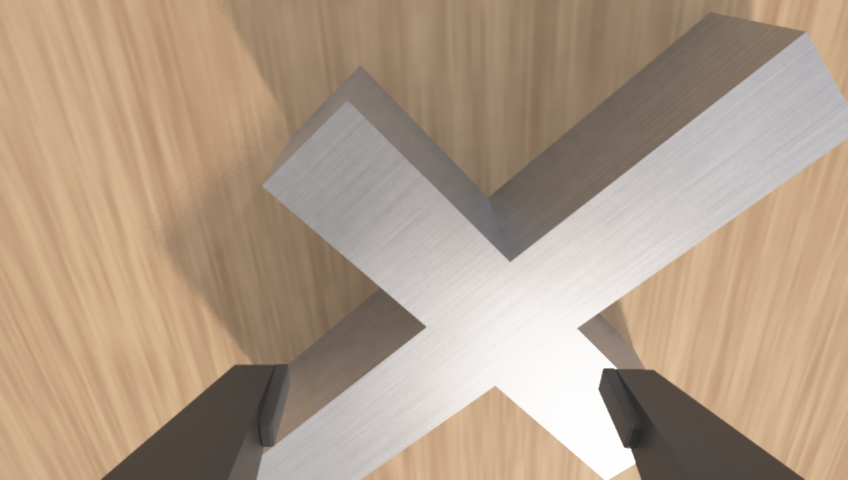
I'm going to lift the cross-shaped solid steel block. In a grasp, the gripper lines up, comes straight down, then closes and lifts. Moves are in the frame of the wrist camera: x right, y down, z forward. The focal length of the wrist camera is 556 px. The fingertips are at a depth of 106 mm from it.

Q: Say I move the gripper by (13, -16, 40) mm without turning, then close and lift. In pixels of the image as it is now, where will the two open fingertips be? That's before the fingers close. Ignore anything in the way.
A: (376, 274) and (600, 279)

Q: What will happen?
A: It's held firmly, and lifts cleanly.

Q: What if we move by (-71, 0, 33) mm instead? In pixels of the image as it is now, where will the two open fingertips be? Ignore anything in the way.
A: (35, 341) and (277, 345)
